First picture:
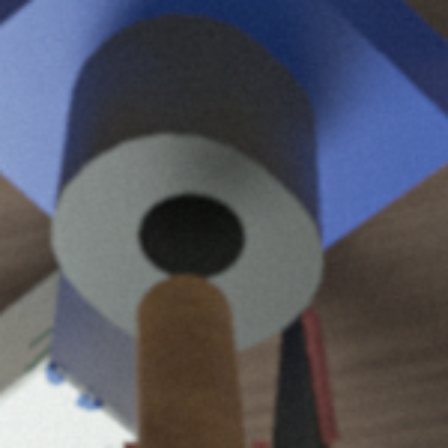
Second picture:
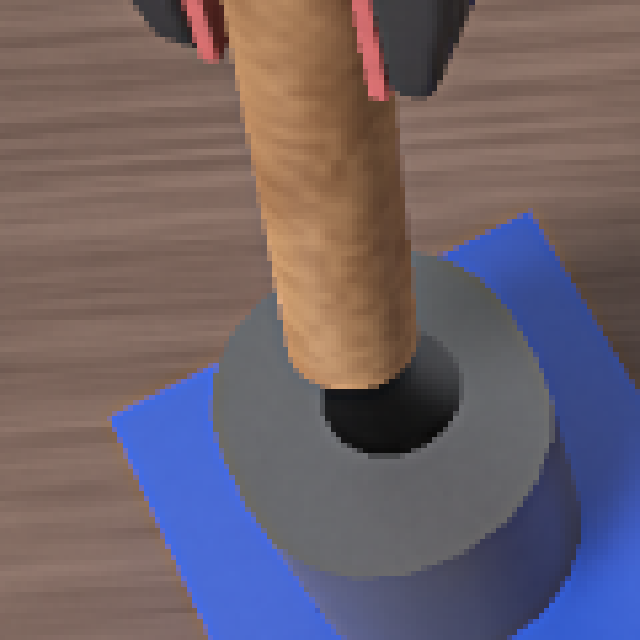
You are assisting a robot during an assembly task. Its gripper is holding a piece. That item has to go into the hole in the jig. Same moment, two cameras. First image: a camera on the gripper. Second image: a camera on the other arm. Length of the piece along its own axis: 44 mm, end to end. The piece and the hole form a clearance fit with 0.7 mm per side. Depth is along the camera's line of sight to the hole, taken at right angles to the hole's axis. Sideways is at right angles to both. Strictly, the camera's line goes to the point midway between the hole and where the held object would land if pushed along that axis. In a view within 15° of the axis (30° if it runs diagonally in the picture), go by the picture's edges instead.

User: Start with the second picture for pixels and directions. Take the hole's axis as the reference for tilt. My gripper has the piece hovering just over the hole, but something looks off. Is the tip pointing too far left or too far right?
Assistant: Too far left.
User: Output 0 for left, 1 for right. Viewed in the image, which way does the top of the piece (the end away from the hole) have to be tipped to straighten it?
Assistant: 0
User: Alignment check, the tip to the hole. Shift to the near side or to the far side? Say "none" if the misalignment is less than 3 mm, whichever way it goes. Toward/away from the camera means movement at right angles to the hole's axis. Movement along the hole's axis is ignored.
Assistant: none
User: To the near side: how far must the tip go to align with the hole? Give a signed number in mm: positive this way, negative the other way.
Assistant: -0.5
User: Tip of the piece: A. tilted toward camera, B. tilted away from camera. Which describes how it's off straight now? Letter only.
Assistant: A
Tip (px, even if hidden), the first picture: [183, 315]
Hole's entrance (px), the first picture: [191, 237]
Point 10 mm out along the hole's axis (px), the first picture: [188, 311]
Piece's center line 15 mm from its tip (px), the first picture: [189, 410]
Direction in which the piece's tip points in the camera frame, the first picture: [0.00, -0.22, 0.98]
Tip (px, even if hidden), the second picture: [353, 344]
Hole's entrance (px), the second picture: [392, 391]
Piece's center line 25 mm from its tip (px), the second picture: [315, 73]
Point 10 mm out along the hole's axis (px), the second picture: [363, 327]
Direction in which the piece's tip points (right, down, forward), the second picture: [-0.10, 0.62, 0.78]
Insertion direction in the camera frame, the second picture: [0.00, 0.46, 0.89]
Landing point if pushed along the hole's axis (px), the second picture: [381, 403]
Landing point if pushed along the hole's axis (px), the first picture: [187, 246]
